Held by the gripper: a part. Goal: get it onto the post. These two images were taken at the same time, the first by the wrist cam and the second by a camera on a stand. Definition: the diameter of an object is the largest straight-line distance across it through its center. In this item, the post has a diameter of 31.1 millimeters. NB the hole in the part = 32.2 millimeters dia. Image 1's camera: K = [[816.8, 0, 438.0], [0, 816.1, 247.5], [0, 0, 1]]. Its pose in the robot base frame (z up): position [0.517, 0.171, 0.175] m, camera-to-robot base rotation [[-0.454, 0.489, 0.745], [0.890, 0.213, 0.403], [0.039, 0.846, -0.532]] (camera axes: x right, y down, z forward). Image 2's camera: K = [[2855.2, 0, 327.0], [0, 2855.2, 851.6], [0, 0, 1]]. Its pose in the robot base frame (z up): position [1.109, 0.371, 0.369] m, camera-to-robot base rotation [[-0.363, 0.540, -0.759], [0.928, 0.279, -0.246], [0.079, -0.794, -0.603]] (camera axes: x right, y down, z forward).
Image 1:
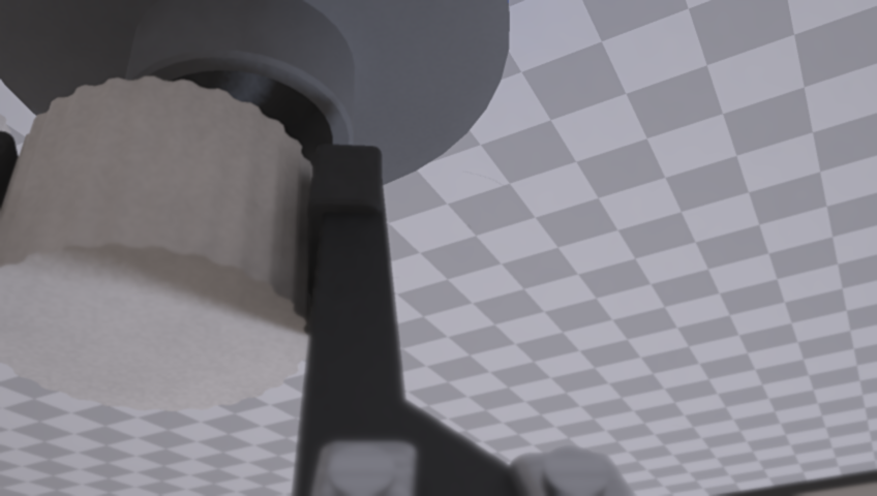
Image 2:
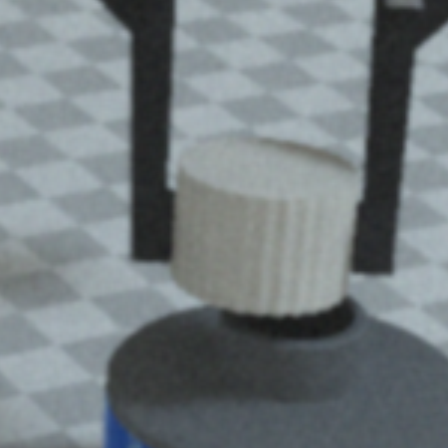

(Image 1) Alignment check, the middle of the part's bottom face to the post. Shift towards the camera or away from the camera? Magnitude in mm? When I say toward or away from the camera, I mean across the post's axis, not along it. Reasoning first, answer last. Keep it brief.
Image 1: leading end at [174, 183], post at [238, 137]
Image 2: leading end at [259, 280], post at [294, 311]
Let g be the gap along the axis, d the offset away from image 1's camera, and s the offset to the right in image 1
s ≈ -7.3 mm
In image 1 it looks 7.1 mm out along the axis: 0.78 g + 0.63 d + 0.03 s = 7.1
In image 2 it looks 5.7 mm out along the axis: 0.9 g - 0.44 d - 0.08 s = 5.7
Solving: g = 7.1 mm, d = 2.9 mm
So: 2.9 mm towards

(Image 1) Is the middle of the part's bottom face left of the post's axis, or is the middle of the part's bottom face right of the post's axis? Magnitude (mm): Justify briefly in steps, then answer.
Leading end at [174, 183], post at [238, 137]
Gap along the axis ≈ 7.1 mm
Pushed straight on, it lands at [181, 141]
Its miss has a component of 55.7 px left
Scale that way ≈ 7.67 px/mm
Offset = 55.7 / 7.67 = 7.3 mm
So: 7.3 mm left

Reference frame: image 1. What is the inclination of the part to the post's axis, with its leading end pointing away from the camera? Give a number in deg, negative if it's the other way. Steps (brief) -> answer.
If it were straight, the part would be seen about 55° from end-on
It's seen about 50° from end-on
Its rear end leans 55 - 50 = 5° towards the camera, so its leading end points away from the camera
So: 5

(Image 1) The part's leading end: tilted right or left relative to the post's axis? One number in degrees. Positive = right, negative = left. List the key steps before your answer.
Leading end at [174, 183]
20 mm back along its center line: [153, 311]
If it were straight, that would be at [152, 318]
The difference has a component of 0.0 px left
At about 8.96 px/mm, that's 0.0 / 8.96 = 0.0 mm
Its rear end leans asin(0.0 / 20) = 0° that way
So: 0
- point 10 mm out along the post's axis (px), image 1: [231, 197]
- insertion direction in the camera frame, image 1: [-0.04, -0.85, 0.53]
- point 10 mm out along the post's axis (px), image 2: [297, 267]
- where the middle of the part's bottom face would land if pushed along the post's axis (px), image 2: [256, 312]

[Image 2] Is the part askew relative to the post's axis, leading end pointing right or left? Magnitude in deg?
1 degree left

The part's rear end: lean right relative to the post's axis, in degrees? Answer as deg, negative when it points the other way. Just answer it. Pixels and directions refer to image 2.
1
